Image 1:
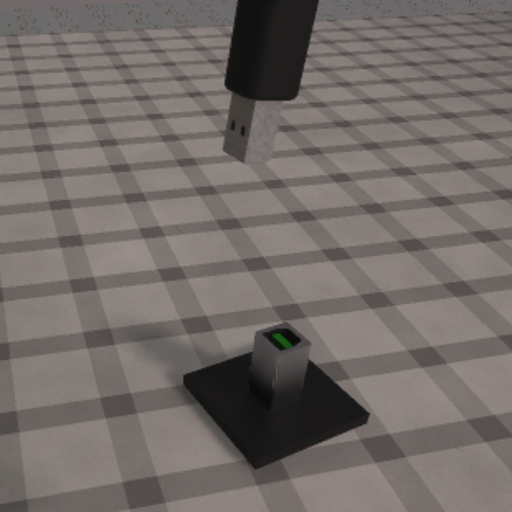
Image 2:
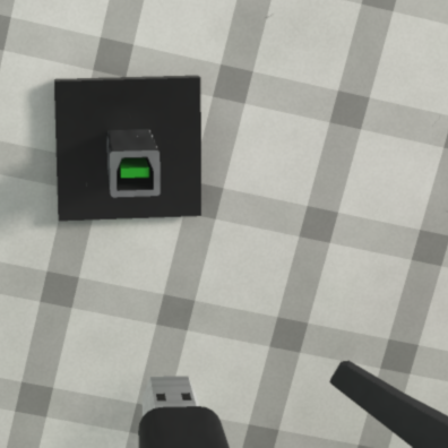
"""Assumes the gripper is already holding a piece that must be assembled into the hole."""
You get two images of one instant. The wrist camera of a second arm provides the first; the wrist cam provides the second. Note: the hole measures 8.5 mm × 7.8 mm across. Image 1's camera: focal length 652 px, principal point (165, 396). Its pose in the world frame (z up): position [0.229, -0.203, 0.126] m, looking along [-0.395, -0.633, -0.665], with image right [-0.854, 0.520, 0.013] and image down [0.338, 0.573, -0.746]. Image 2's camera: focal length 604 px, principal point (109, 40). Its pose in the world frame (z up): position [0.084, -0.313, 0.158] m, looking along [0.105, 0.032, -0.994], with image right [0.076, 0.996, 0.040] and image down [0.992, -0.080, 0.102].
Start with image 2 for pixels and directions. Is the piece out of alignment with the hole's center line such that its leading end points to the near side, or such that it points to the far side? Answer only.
far side
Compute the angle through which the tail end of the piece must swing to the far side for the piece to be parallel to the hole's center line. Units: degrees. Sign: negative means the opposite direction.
7.7
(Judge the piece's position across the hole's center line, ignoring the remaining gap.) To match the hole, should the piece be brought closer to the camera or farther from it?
Closer
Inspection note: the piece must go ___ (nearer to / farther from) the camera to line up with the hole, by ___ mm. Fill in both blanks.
Nearer to, 17 mm
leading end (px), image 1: (247, 157)
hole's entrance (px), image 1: (283, 338)
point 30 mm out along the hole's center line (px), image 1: (300, 234)
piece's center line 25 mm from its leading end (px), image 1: (275, 15)
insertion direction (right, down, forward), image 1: [-0.01, 0.75, 0.67]
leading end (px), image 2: (169, 400)
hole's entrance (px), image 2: (135, 173)
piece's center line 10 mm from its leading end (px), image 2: (178, 443)
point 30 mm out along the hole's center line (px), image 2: (148, 227)
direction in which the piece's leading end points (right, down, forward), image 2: [-0.02, 0.03, 1.00]
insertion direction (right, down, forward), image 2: [-0.04, -0.10, 0.99]
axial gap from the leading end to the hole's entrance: 52 mm
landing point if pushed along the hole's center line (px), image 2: (138, 246)
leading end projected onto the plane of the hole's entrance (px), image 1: (228, 358)
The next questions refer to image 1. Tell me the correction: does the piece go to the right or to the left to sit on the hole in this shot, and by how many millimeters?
To the right, 13 millimeters
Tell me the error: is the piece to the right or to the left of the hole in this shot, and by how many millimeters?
To the left, 13 millimeters
